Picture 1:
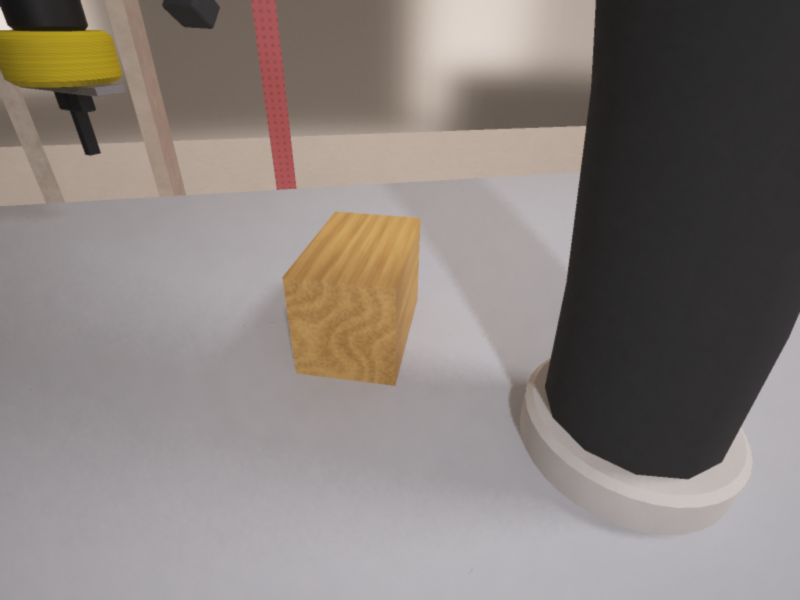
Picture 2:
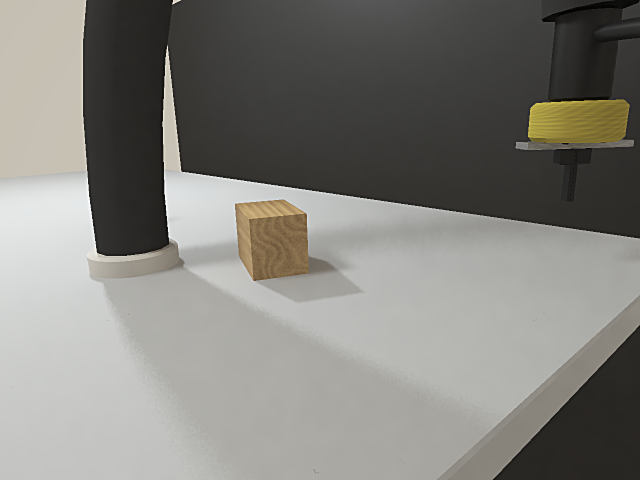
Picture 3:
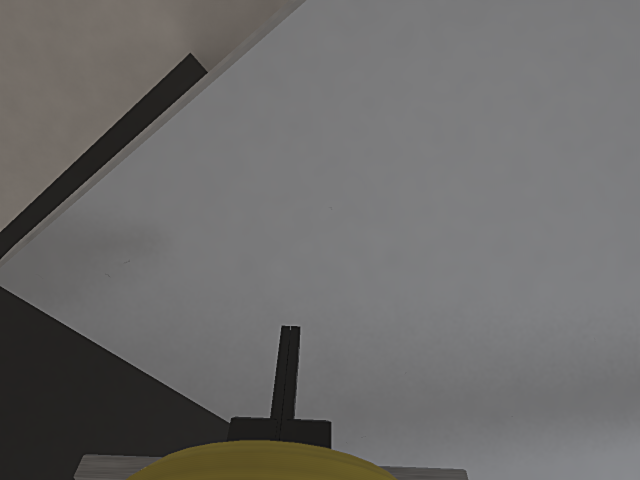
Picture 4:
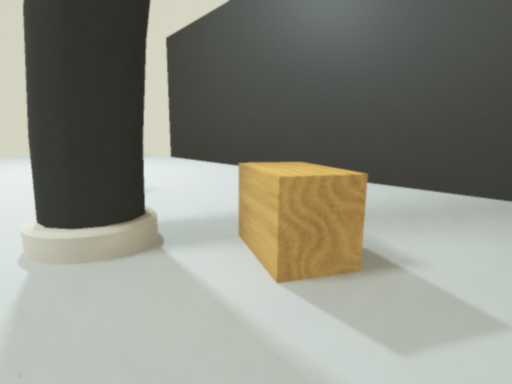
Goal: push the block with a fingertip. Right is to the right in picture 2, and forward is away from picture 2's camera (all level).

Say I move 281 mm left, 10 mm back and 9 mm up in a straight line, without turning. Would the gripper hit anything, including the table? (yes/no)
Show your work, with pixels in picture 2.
Path of the gripper's tip: (567, 200) to (265, 201)
Height above the table: 64 mm to 73 mm
Nothing is in the way.
Answer: no
